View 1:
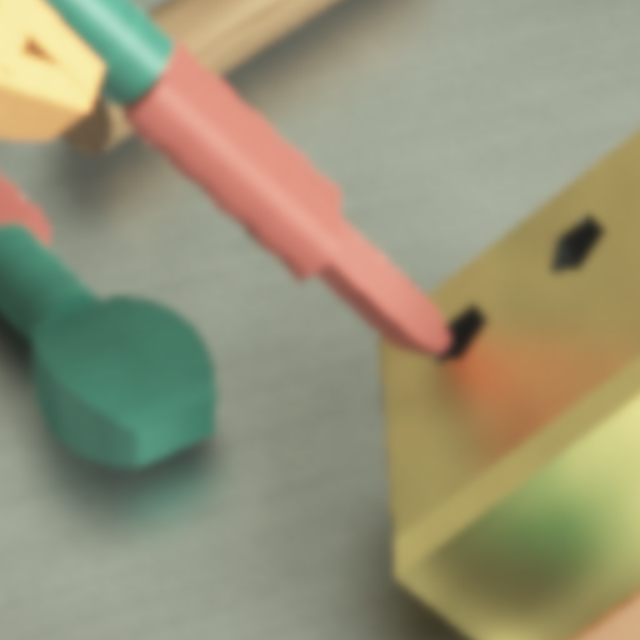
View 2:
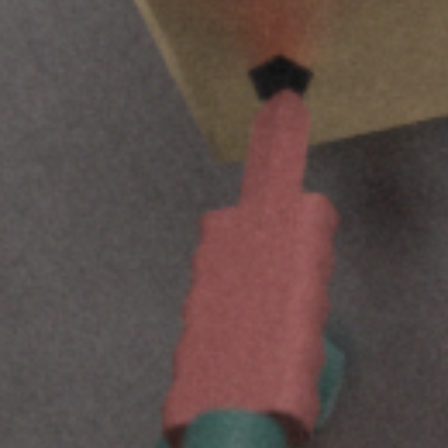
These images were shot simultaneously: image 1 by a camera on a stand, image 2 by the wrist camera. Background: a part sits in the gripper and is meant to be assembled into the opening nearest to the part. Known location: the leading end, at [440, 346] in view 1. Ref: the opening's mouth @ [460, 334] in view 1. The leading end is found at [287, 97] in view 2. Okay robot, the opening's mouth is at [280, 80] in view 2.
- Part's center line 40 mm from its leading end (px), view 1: [83, 18]
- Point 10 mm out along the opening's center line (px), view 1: [374, 261]
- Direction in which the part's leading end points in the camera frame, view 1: [0.71, 0.68, 0.20]
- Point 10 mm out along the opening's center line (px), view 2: [278, 163]
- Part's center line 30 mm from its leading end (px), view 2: [242, 393]
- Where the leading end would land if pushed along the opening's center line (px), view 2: [287, 96]
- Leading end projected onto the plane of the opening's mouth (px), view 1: [442, 347]
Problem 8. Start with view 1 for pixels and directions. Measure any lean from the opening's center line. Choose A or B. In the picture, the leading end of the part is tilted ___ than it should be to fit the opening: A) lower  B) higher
A
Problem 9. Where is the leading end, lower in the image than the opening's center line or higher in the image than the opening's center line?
Lower
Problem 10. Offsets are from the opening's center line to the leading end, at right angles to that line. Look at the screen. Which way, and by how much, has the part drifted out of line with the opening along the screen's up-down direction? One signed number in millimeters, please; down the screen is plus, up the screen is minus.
+1.7 mm
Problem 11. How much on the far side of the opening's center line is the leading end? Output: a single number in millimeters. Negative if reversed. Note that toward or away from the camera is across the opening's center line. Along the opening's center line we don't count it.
0.9
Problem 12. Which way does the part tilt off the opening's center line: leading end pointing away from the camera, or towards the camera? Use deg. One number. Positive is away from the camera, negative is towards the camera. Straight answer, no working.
-5
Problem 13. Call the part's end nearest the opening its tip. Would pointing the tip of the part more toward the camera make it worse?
Yes
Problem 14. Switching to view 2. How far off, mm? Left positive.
-0.6 mm
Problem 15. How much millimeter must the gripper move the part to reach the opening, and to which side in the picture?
0.6 mm to the left
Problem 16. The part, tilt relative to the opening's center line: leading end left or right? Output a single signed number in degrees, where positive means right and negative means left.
5
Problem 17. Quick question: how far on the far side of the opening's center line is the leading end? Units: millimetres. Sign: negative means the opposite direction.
1.8
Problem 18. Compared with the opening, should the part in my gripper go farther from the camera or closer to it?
It should go closer to the camera.
